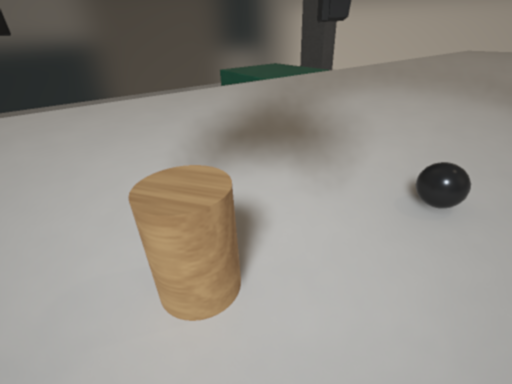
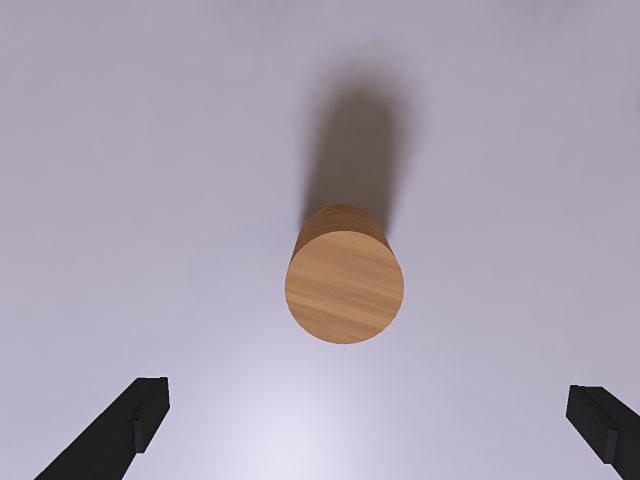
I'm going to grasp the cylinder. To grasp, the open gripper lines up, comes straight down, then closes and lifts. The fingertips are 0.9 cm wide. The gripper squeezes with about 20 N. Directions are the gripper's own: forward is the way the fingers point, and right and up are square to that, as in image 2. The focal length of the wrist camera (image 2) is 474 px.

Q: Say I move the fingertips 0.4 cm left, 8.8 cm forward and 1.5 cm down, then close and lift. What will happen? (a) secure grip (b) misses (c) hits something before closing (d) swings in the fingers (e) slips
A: e
